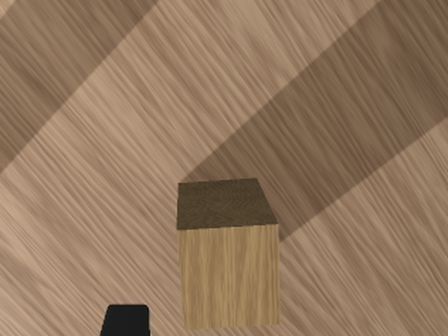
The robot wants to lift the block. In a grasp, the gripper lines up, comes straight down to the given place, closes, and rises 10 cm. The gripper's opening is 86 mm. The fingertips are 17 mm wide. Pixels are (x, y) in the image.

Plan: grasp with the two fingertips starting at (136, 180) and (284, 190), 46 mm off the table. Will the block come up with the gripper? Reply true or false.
false
